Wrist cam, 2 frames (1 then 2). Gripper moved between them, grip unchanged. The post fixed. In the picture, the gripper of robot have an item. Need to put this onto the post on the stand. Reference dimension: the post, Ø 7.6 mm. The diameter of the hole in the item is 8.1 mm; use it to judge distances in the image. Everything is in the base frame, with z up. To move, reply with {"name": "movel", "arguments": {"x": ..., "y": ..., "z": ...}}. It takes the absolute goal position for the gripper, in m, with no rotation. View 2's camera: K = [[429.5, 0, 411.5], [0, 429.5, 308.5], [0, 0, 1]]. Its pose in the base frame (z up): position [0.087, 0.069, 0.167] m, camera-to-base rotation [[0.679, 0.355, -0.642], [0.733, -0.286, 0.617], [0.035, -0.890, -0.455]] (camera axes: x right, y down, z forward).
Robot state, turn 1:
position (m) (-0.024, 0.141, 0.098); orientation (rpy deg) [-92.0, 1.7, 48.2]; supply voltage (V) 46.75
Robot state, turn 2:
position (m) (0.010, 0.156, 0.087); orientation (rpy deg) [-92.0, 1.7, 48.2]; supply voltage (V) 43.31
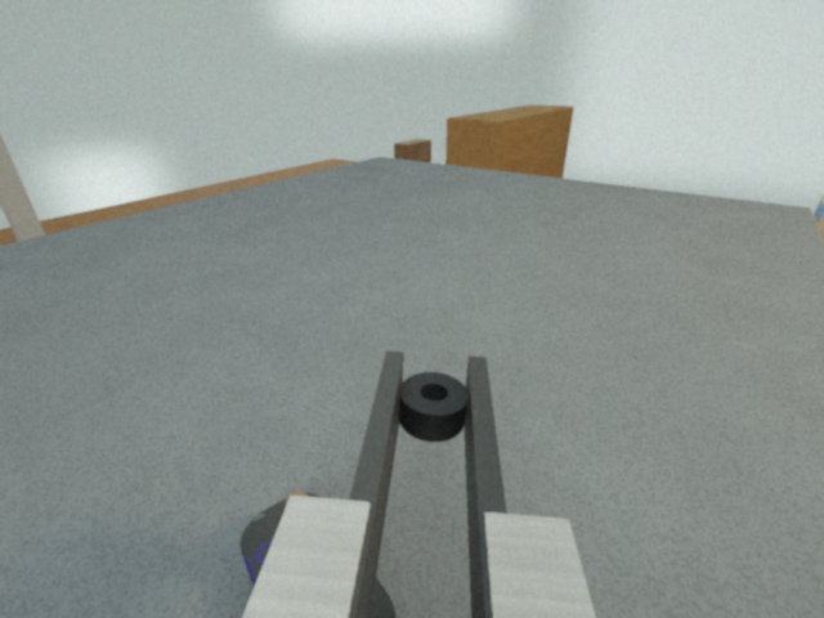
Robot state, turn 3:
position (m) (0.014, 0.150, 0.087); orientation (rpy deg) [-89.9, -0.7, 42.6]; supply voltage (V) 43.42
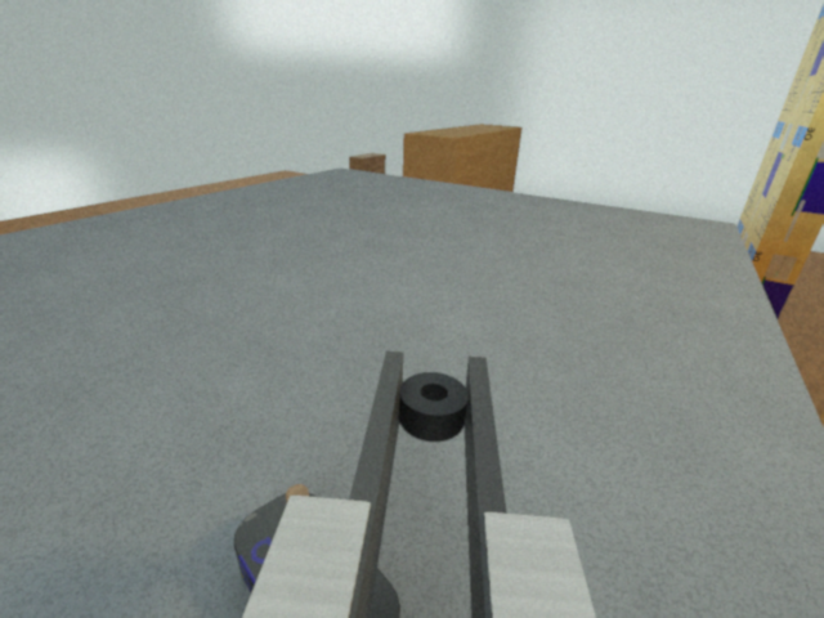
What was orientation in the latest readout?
[-89.9, -0.7, 42.6]
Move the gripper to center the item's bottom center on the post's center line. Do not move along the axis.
{"name": "movel", "arguments": {"x": -0.019, "y": 0.121, "z": 0.087}}
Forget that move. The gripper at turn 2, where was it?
(0.010, 0.156, 0.087)
